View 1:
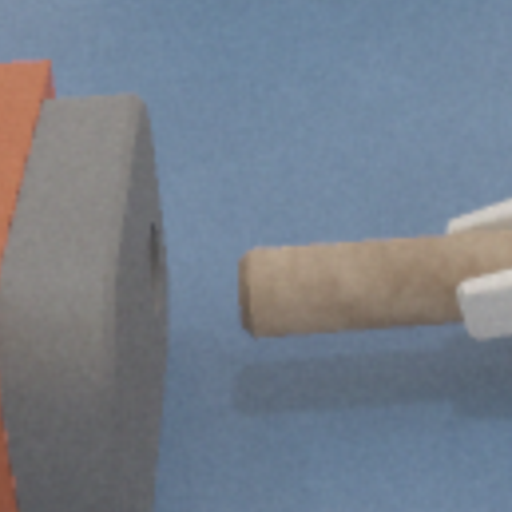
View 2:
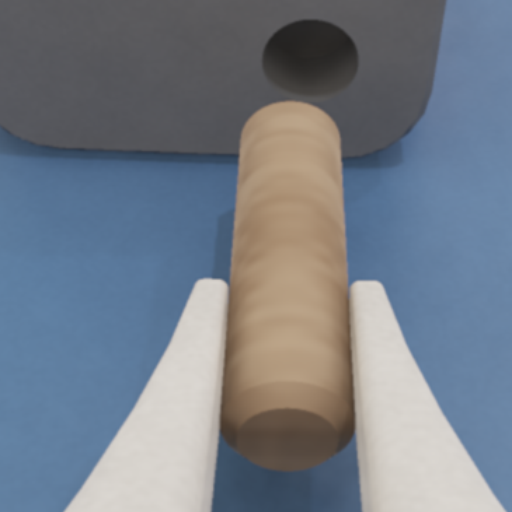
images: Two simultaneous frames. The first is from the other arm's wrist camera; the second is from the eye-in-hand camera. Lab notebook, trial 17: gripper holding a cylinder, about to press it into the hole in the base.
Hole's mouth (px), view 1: (155, 268)
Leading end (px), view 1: (240, 294)
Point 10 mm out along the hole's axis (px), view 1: (242, 262)
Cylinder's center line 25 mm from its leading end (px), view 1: (458, 278)
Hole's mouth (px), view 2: (310, 62)
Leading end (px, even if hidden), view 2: (290, 135)
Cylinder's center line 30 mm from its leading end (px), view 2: (288, 354)
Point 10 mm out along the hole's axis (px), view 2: (311, 114)
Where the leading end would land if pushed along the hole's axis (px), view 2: (290, 85)
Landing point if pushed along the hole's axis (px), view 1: (157, 300)

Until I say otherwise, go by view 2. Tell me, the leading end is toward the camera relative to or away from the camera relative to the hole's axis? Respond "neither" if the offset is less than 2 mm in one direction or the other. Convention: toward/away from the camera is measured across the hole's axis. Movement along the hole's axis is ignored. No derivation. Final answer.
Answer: Away

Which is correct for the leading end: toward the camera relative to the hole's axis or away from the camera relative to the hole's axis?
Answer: Away

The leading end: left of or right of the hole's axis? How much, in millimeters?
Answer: Left, 2.1 mm

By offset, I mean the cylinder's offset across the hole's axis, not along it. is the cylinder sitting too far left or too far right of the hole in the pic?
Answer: too far left
